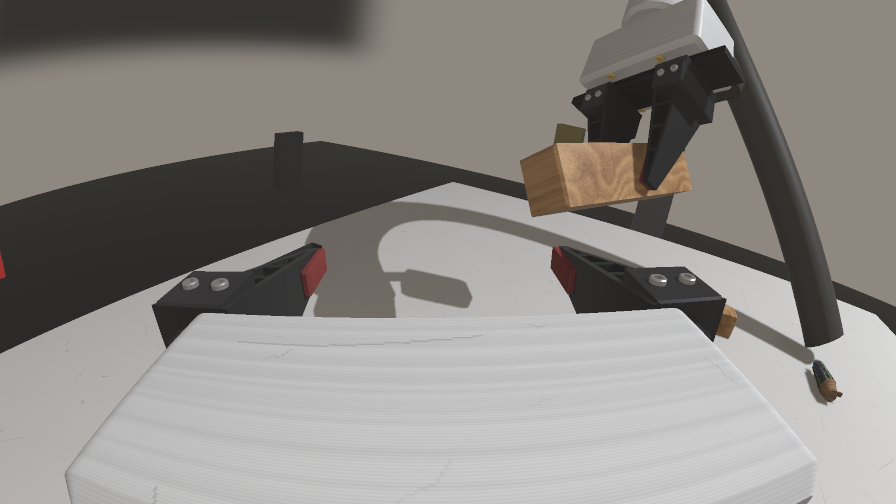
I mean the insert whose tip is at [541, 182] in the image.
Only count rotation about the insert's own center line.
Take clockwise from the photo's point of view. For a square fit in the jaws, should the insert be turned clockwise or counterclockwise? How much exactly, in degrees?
Clockwise, 7°
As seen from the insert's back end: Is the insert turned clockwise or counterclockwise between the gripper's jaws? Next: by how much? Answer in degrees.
Clockwise, 7°
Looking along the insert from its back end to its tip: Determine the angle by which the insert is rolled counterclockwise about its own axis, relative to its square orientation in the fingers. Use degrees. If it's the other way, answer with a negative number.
-7
